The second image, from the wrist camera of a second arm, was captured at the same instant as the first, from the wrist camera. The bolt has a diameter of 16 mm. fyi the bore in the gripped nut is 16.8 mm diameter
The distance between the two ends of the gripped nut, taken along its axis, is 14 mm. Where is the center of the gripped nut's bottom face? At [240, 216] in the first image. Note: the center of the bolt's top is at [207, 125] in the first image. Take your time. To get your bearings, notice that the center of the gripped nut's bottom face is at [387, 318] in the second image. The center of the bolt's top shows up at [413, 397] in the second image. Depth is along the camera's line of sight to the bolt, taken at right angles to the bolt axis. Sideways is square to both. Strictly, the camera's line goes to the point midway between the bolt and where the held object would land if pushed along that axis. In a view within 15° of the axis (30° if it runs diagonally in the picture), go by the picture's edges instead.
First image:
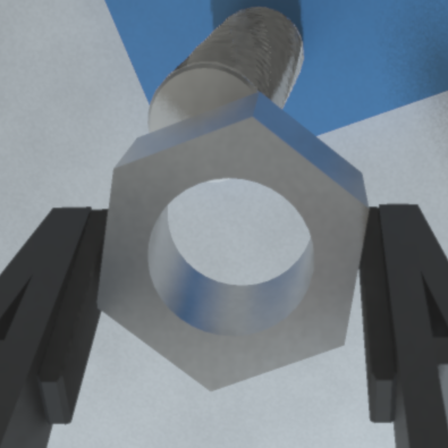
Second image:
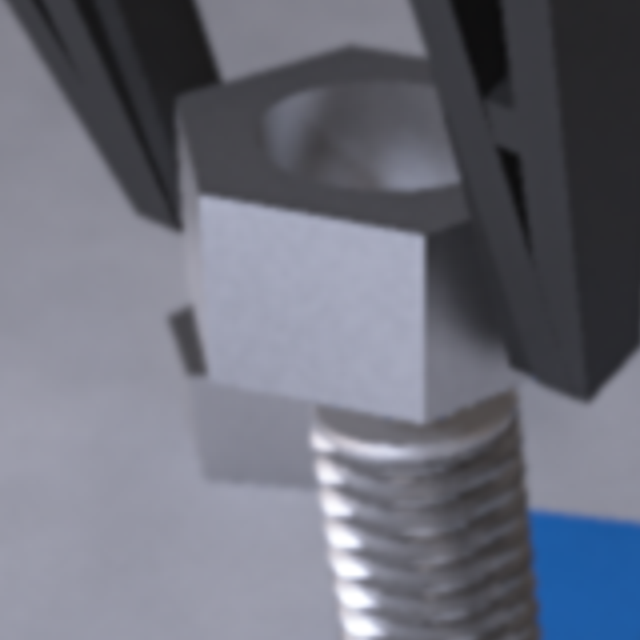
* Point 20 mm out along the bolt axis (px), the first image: [171, 175]
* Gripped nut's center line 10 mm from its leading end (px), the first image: [233, 246]
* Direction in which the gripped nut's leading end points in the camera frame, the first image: [0.02, -0.21, 0.98]
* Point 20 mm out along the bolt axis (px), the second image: [384, 145]
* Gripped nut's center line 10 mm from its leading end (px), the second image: [385, 184]
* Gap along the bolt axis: 11.6 mm
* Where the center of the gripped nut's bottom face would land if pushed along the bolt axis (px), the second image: [405, 463]
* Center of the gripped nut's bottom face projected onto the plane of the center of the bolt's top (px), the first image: [254, 183]

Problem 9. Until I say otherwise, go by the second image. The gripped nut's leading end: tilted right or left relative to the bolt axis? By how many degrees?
Left, 5°

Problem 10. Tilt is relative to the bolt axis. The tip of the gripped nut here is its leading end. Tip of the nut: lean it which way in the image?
Right

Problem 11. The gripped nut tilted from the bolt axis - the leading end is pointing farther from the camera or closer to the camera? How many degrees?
Farther, 1°

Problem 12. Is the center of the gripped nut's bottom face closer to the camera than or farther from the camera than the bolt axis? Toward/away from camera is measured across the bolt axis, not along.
Closer

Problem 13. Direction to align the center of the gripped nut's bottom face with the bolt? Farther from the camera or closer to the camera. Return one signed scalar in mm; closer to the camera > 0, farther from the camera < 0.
-9.5

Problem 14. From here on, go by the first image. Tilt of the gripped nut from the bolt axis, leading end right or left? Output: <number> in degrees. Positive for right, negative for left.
-3

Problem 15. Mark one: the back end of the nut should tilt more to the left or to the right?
left
